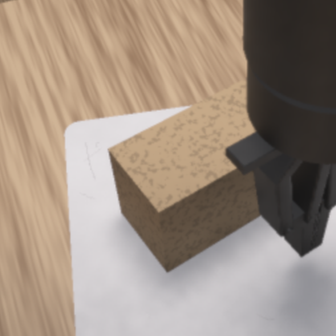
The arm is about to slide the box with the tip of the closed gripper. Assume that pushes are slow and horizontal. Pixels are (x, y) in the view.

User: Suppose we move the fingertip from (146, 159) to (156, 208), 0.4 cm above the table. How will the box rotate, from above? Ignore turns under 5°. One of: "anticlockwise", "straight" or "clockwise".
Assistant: anticlockwise
